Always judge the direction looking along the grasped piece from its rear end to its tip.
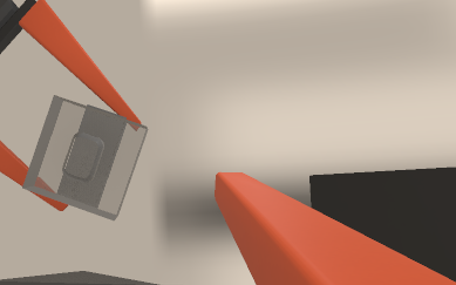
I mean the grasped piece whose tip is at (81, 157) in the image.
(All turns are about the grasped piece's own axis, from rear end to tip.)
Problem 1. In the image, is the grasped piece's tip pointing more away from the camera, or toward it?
Toward
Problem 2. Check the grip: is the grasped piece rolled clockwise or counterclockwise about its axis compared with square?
Clockwise
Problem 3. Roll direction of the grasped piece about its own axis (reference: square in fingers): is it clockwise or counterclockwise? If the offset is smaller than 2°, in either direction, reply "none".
Clockwise
